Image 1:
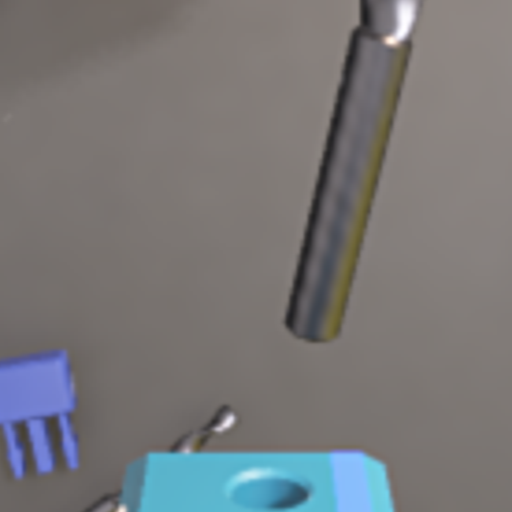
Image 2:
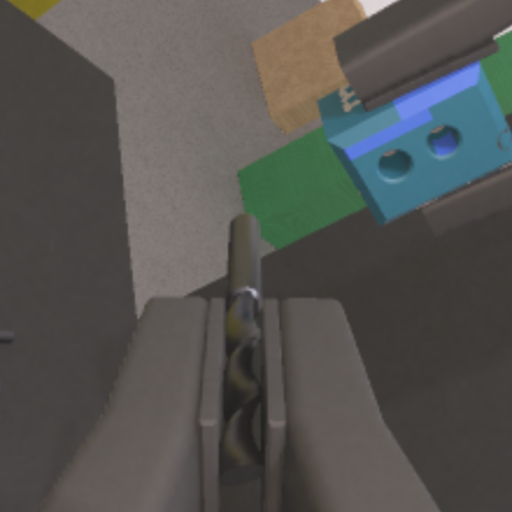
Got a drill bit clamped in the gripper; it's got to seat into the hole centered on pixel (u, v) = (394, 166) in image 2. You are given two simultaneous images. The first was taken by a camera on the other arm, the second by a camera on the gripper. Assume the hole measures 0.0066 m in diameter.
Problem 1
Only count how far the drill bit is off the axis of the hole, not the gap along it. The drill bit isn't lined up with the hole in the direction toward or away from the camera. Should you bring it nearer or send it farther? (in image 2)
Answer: Nearer
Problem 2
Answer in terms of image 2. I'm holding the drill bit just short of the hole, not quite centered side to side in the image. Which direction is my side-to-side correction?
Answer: Rightward.
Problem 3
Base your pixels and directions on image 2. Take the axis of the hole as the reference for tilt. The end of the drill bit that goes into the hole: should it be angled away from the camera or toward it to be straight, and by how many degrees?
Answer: Toward the camera, 11.8°
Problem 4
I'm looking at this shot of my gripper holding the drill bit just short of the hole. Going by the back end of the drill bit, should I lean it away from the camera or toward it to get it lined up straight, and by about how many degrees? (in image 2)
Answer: Away from the camera, 11.8°
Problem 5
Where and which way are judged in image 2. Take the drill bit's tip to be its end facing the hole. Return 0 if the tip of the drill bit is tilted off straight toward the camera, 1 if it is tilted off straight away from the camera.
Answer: 1
